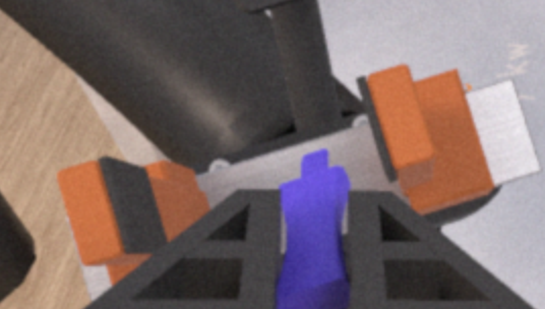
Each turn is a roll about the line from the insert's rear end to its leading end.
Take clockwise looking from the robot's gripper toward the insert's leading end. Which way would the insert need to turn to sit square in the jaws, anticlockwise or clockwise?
Clockwise
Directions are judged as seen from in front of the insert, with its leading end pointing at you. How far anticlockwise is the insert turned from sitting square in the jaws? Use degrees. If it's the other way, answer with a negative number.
-22
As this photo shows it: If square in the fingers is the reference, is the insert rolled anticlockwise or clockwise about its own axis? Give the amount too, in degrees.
22° anticlockwise
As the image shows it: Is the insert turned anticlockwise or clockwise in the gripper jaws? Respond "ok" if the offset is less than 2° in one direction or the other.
Anticlockwise
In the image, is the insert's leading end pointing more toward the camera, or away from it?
Away
